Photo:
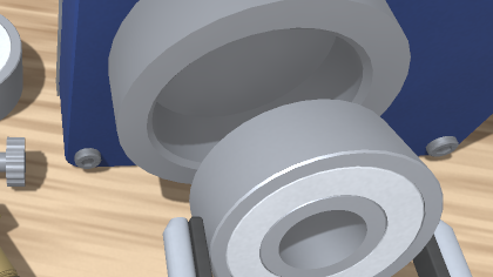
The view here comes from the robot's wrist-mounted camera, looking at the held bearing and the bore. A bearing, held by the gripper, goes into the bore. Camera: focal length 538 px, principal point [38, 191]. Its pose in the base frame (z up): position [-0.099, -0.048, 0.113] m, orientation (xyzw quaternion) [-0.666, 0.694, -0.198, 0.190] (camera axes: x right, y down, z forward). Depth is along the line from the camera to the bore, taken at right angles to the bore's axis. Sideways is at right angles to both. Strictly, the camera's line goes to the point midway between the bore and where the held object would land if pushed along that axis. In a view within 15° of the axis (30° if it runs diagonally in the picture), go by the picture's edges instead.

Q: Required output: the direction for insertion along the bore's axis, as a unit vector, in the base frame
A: [1.00, 0.00, 0.00]
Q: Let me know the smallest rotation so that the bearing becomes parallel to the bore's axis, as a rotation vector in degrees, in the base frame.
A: [0, -18, 1]
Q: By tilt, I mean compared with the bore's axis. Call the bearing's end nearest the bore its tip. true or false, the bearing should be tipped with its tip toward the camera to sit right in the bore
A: true
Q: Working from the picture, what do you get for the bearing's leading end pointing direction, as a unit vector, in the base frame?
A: [0.95, -0.02, -0.30]
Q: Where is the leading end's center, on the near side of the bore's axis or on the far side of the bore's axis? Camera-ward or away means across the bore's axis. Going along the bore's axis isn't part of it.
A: far side
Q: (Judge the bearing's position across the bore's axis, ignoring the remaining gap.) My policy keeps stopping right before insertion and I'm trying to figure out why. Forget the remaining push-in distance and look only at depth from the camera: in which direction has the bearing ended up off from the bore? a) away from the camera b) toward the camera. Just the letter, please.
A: a
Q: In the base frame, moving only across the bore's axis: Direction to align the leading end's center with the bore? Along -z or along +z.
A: +z
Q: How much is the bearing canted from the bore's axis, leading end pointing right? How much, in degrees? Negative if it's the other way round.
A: -7.7
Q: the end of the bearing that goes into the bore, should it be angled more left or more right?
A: right
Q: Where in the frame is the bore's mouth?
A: [254, 111]
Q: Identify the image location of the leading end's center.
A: [289, 185]
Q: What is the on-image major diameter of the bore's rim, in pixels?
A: 221 px
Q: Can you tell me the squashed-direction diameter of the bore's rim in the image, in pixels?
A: 120 px
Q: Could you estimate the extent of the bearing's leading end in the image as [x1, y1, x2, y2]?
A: [189, 99, 396, 253]
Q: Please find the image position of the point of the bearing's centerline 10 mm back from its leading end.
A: [312, 225]
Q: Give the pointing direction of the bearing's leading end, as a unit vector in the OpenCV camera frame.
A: [-0.02, -0.65, 0.76]
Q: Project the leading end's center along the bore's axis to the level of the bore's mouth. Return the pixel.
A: [270, 130]
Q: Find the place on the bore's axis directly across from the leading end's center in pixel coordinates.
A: [272, 168]
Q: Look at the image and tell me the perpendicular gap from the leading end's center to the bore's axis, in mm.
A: 8 mm
